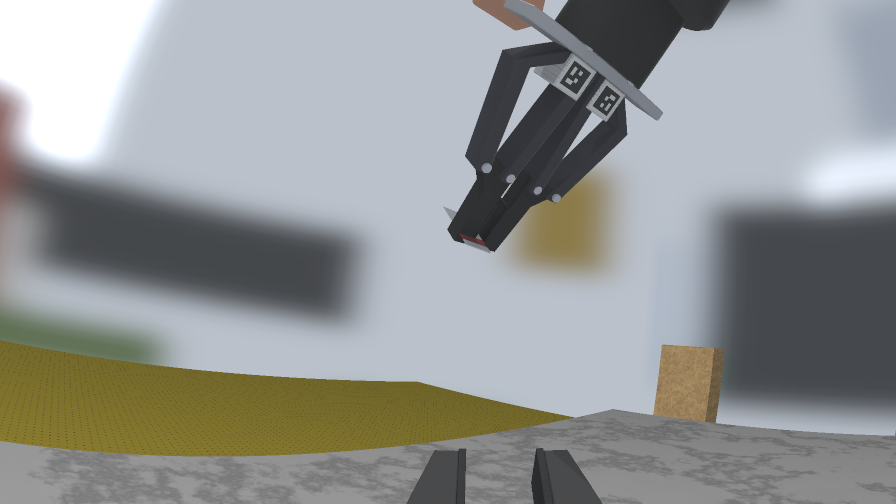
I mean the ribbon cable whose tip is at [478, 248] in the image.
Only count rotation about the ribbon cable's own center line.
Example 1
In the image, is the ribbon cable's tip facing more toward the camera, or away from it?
toward
